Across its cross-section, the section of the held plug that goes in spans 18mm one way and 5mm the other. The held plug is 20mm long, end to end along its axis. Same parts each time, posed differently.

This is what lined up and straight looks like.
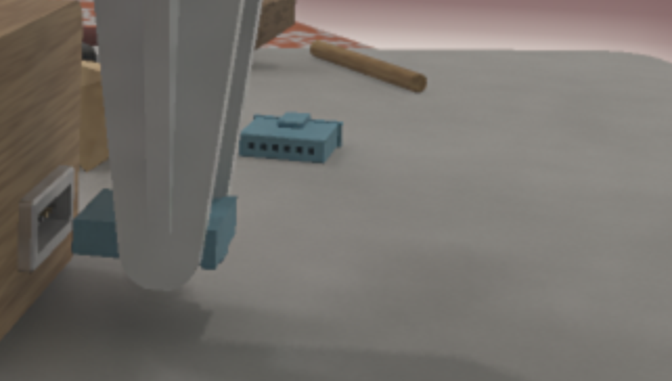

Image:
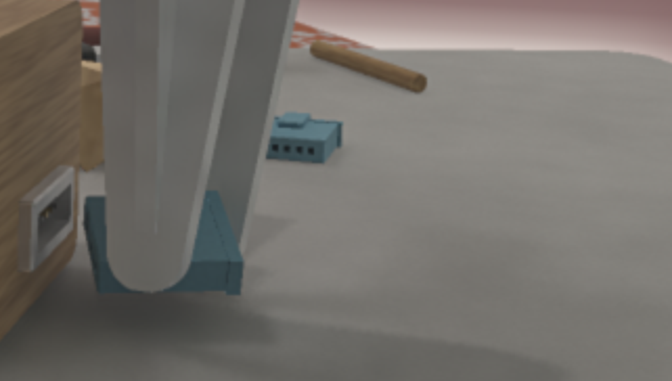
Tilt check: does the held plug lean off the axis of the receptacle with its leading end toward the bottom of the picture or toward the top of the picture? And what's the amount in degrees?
6° down
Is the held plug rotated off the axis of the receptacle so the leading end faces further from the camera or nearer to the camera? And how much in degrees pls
20° nearer
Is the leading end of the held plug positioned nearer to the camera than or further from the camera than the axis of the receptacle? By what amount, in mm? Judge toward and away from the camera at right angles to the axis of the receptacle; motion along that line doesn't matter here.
1 mm further
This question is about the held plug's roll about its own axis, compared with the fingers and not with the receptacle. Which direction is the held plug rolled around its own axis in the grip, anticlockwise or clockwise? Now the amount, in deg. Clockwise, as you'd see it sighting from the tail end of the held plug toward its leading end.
27° anticlockwise
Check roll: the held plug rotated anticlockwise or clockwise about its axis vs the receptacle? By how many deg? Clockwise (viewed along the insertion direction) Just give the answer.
16° anticlockwise
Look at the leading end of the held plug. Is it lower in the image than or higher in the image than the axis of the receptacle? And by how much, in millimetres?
3 mm lower
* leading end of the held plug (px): [90, 243]
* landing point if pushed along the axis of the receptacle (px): [54, 240]

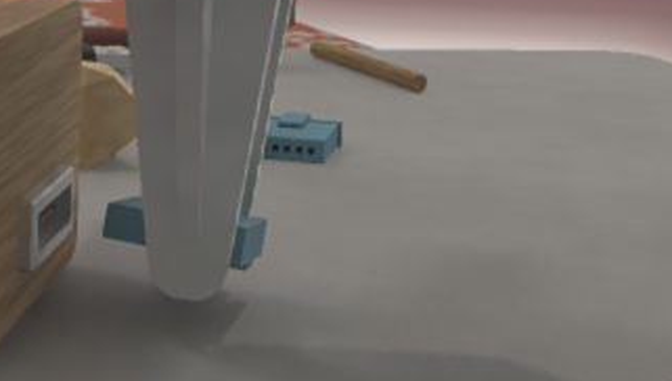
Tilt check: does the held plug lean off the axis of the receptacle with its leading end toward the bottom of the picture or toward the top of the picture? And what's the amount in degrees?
6° up
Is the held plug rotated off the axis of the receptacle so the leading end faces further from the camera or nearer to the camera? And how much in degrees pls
2° further
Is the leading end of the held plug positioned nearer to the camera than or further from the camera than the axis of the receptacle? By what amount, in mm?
6 mm further
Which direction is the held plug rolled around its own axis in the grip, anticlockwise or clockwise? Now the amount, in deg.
15° clockwise
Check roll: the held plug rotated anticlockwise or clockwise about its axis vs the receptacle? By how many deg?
10° clockwise
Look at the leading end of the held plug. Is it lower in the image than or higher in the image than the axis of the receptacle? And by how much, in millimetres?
1 mm higher
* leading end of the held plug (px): [119, 215]
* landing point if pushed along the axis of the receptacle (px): [65, 210]

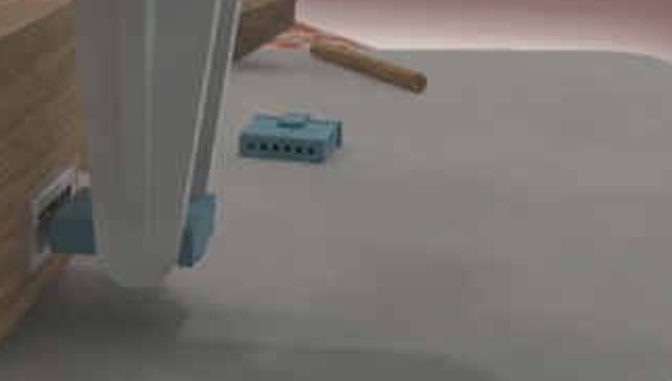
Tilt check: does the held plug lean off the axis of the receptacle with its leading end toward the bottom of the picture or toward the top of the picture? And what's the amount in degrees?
0°
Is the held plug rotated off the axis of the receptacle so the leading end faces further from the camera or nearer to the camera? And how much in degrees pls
0°
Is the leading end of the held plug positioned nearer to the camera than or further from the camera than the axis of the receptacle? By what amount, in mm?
0 mm
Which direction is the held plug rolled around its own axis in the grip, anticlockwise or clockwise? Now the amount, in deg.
0°
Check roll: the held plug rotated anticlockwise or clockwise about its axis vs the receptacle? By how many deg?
0°
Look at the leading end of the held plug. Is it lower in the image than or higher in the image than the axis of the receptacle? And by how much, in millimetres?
0 mm
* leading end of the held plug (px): [65, 217]
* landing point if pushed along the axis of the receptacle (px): [55, 216]

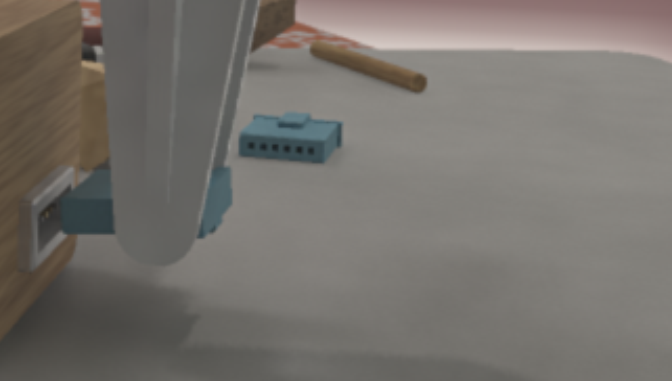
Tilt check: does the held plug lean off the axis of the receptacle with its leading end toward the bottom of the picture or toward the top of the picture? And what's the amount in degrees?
4° down
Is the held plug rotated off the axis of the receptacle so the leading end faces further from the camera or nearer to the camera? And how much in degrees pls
4° further
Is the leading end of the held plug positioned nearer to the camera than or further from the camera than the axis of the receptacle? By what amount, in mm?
1 mm nearer
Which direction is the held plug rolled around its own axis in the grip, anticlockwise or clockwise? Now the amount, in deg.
0°
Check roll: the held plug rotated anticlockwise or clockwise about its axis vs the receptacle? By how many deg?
0°
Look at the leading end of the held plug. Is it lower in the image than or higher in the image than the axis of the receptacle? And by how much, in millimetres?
3 mm higher
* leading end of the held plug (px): [79, 200]
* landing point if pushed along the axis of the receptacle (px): [54, 198]
